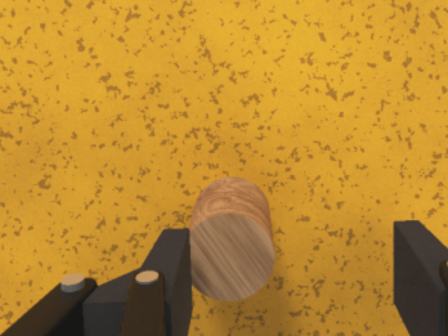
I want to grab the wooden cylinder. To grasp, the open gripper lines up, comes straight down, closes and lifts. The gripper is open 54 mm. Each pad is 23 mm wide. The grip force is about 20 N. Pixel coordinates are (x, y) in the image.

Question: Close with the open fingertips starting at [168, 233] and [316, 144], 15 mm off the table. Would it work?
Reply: Yes
